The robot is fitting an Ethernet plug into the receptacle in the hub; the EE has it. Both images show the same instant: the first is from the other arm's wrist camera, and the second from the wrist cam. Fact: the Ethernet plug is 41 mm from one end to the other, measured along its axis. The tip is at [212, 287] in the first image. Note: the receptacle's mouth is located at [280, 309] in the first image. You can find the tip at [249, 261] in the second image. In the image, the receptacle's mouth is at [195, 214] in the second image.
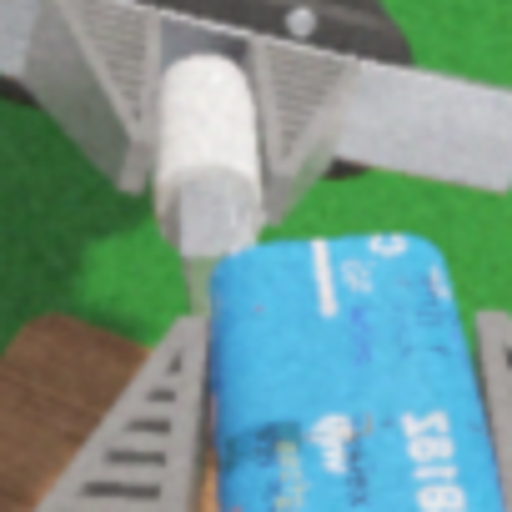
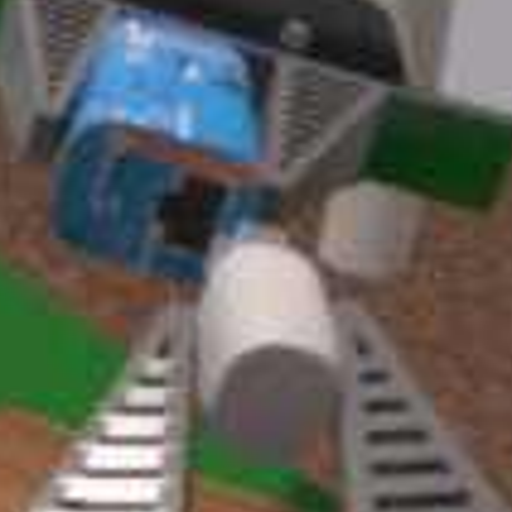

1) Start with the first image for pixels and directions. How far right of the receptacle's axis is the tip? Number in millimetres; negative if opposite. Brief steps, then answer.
Tip at [212, 287], receptacle at [280, 309]
Gap along the axis ≈ 6.9 mm
Pushed straight in, it lands at [213, 323]
Its miss has a component of 68.1 px left
Scale that way ≈ 8.24 px/mm
Offset = 68.1 / 8.24 = 8.3 mm
Answer: -8.3
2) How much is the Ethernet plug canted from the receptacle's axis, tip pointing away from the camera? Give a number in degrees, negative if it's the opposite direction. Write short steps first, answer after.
Tip at [212, 287]
30 mm back along its center line: [205, 143]
If it were straight, that would be at [206, 149]
The difference has a component of 6.9 px towards the camera
At about 5.53 px/mm, that's 6.9 / 5.53 = 1.2 mm
Its back end leans asin(1.2 / 30) = 2° that way, so its tip points away from the camera
Answer: +2
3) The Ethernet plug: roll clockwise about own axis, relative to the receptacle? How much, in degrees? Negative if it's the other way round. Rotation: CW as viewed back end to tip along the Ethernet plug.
+3
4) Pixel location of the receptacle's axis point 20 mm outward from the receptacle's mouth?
[270, 209]
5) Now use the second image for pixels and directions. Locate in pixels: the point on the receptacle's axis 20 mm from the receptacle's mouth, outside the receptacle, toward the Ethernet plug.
[196, 276]
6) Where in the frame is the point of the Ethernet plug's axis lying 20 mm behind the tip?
[260, 324]
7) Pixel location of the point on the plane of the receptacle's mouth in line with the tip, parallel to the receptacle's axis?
[247, 240]
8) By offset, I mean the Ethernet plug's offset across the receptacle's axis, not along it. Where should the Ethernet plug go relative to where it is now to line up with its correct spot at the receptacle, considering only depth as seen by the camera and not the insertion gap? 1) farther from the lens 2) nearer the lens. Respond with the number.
2
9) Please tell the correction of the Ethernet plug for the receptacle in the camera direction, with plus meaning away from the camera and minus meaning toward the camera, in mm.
-4.6 mm
